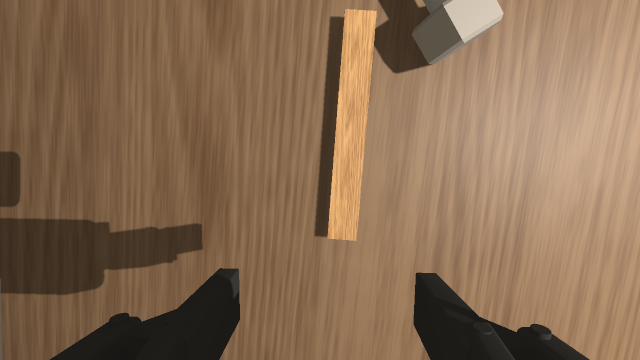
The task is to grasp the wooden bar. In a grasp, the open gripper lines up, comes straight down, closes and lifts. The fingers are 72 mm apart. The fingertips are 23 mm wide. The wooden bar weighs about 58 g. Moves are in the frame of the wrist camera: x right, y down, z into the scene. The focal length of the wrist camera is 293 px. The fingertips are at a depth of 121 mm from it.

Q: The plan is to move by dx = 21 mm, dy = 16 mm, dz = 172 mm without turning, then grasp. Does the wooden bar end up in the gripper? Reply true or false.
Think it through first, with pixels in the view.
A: Open fingertips: (307, 243) and (380, 245)
Their height above the table: 11 mm
Way in: clear.
The fingers overlap it by 5 mm from their tips.
Width at the pads: 28 mm
Once gripped, the pads press on it head-on.
Weight: about 58 g
Center of mass: (350, 130), 105 mm horizontally from the middle of where it's gripped
The pads can hold that.
Answer: true
